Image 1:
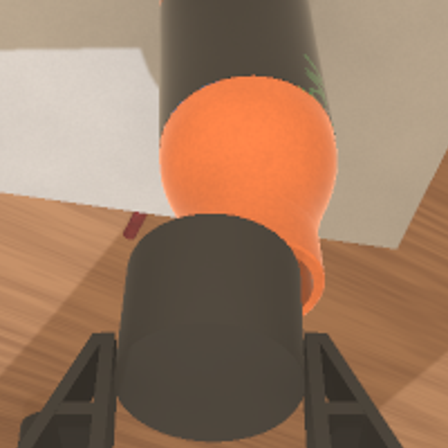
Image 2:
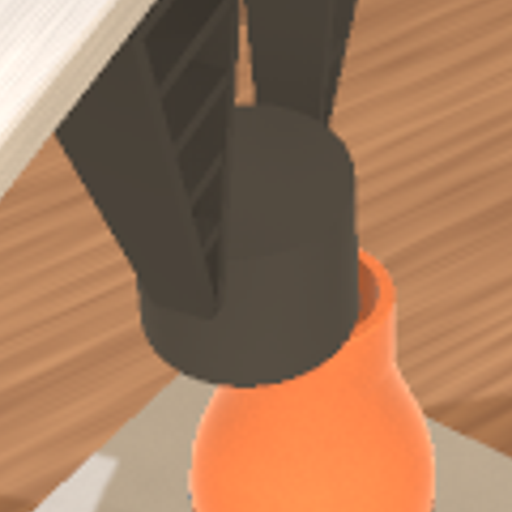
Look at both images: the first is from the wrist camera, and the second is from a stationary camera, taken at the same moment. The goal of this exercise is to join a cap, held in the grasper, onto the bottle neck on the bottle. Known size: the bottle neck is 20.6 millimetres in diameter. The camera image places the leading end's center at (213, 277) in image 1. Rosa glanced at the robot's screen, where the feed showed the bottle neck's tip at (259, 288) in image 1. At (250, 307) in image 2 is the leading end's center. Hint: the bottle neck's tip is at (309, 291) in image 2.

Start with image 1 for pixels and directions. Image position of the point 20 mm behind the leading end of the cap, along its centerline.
(209, 382)
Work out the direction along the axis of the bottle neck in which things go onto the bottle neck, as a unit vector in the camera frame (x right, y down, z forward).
[-0.03, -0.76, 0.64]
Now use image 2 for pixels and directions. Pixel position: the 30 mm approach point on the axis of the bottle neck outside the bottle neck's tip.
(306, 95)
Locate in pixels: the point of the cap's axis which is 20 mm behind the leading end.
(241, 184)
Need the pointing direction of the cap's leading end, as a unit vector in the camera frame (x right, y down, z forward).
[0.02, 0.79, 0.61]
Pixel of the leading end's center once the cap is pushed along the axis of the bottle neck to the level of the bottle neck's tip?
(250, 319)
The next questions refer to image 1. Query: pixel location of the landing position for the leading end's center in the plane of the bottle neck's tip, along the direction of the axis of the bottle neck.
(213, 268)
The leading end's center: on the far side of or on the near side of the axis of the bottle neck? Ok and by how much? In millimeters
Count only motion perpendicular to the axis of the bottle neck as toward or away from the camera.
Near side, 5.1 mm
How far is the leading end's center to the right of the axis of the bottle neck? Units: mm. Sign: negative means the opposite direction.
-6.9
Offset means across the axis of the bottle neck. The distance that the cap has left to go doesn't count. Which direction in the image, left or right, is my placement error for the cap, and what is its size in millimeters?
Left, 6.9 mm
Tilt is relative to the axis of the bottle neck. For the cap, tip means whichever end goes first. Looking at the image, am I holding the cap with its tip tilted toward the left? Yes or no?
No
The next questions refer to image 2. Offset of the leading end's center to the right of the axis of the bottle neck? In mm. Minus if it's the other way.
-7.2
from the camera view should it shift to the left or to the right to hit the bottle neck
to the right
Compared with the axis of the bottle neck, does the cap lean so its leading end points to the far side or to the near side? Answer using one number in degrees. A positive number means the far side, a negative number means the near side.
3.3
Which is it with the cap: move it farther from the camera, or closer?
Move it farther from the camera, 4.7 mm.
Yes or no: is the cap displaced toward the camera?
Yes
